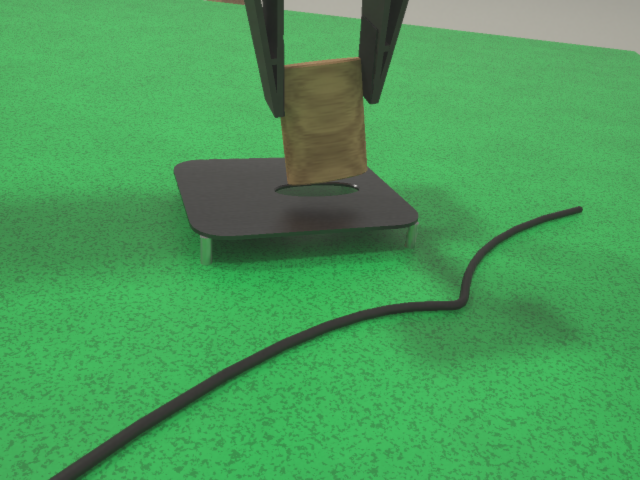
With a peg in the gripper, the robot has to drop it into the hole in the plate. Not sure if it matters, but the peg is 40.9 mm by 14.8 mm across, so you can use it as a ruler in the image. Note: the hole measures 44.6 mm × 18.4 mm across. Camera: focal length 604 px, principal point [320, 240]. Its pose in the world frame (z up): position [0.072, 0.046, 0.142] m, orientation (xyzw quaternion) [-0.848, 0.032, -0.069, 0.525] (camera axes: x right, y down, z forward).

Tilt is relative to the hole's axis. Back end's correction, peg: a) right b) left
a
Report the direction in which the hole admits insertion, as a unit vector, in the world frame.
[0.00, 0.00, -1.00]
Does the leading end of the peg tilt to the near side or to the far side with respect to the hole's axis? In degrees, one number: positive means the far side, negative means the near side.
-4
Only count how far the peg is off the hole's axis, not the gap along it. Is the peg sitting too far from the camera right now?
No
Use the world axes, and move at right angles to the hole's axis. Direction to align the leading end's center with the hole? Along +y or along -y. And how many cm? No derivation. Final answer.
+y, 1.1 cm
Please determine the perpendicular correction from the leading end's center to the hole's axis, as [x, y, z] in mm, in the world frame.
[-2.9, 10.5, 0.0]
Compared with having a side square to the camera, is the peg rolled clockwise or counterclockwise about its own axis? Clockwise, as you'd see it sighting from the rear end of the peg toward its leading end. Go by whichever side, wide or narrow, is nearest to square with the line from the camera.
counterclockwise
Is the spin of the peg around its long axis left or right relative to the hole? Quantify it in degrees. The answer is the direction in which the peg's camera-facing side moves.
0°
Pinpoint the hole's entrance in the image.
[317, 188]
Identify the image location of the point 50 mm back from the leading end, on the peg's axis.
[319, 72]
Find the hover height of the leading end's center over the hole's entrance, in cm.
1.0 cm
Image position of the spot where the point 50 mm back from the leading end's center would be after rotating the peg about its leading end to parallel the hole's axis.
[338, 73]
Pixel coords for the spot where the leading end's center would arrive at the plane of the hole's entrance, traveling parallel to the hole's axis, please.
[326, 197]
